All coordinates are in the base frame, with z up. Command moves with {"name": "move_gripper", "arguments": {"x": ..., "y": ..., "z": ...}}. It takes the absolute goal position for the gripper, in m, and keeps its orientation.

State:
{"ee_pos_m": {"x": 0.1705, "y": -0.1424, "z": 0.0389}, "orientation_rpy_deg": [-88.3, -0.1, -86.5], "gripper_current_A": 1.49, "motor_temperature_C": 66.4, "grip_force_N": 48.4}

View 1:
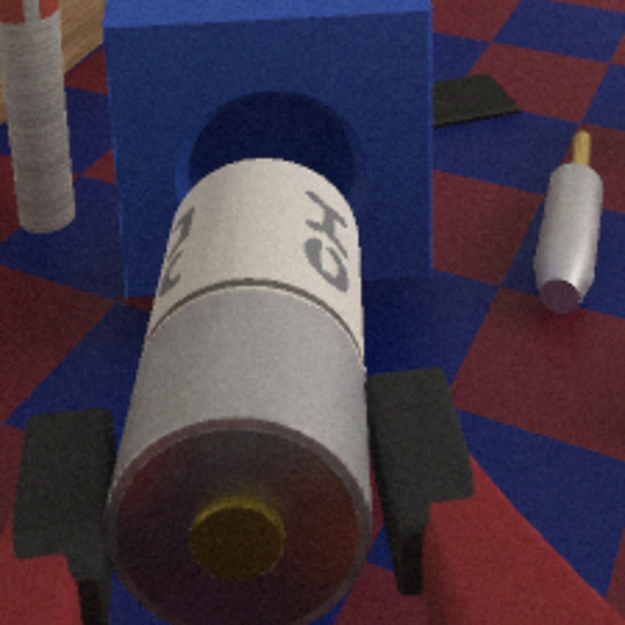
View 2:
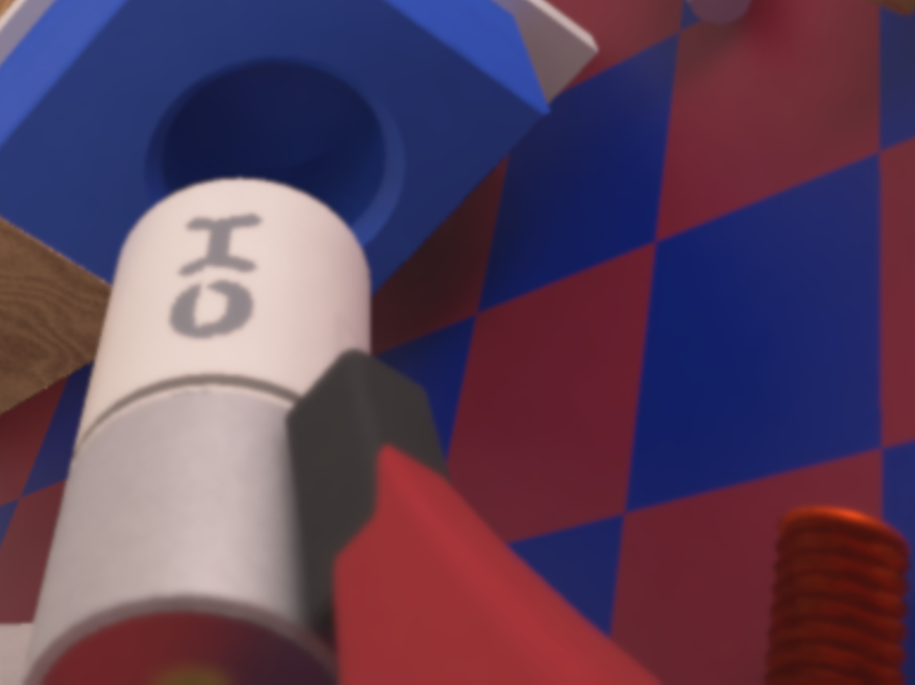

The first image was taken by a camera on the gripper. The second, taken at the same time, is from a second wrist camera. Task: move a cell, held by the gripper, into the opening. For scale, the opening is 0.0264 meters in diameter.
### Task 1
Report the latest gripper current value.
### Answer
1.49 A
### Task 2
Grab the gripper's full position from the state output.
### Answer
{"x": 0.1705, "y": -0.1424, "z": 0.0389}
